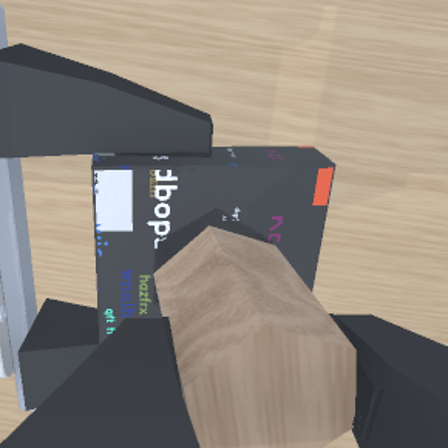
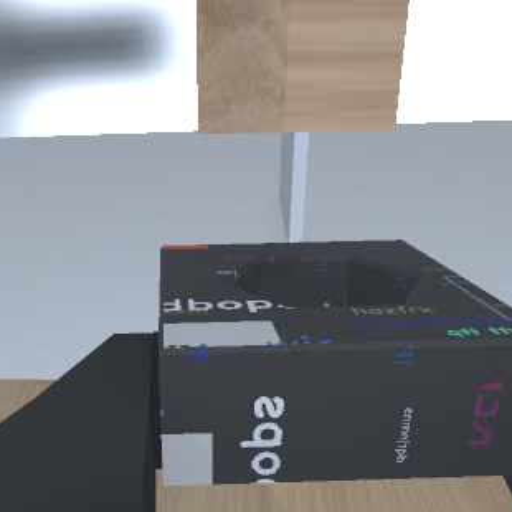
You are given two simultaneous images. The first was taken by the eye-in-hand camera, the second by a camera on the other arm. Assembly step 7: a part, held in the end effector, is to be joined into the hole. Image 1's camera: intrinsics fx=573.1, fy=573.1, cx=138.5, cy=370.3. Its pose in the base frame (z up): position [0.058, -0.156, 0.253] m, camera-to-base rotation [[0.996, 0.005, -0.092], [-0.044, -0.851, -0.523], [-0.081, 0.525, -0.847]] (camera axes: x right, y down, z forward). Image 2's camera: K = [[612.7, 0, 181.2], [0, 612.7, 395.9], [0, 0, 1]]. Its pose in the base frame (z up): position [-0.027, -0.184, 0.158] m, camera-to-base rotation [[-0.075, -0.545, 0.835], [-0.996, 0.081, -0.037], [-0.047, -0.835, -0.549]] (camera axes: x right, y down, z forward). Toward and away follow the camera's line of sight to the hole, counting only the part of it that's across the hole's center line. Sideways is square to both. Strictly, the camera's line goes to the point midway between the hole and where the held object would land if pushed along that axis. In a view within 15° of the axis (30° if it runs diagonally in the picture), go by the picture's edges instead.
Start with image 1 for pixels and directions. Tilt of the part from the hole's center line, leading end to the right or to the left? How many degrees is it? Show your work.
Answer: Leading end at [218, 291]
30 mm back along its center line: [255, 369]
If it were straight, that would be at [246, 370]
The difference has a component of 8.2 px to the right
At about 6.07 px/mm, that's 8.2 / 6.07 = 1.4 mm
Its back end leans asin(1.4 / 30) = 3° that way, so its leading end points to the left
Answer: 3° left

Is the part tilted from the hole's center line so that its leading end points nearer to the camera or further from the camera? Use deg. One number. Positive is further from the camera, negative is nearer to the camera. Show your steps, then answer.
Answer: Leading end at [218, 291]
30 mm back along its center line: [255, 369]
If it were straight, that would be at [246, 370]
The difference has a component of 2.6 px further from the camera
At about 4.84 px/mm, that's 2.6 / 4.84 = 0.5 mm
Its back end leans asin(0.5 / 30) = 1° that way, so its leading end points nearer to the camera
Answer: -1

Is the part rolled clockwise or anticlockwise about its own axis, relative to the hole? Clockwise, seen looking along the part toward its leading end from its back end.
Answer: anticlockwise

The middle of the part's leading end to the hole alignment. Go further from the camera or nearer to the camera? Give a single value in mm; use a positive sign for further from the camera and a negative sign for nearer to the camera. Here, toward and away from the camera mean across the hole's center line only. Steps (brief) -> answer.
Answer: Image 1: leading end at [218, 291], hole at [211, 273]
Image 2: leading end at [298, 131], hole at [322, 277]
Let g be the gap along the axis, d the offset away from image 1's camera, and s the offset to the right in image 1
s ≈ 0.2 mm
In image 1 it looks 4.0 mm out along the axis: 0.43 g + 0.9 d = 4.0
In image 2 it looks 20.0 mm out along the axis: 0.96 g + 0.16 d + 0.21 s = 20.0
Solving: g = 21.8 mm, d = -6.0 mm
Answer: +6.0
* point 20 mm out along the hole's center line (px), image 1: [225, 311]
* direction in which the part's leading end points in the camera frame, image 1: [-0.09, -0.55, 0.83]
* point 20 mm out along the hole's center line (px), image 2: [334, 141]
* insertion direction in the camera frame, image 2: [0.02, 0.90, 0.44]
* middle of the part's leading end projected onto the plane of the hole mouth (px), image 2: [289, 282]
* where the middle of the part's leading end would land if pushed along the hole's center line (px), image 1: [204, 252]
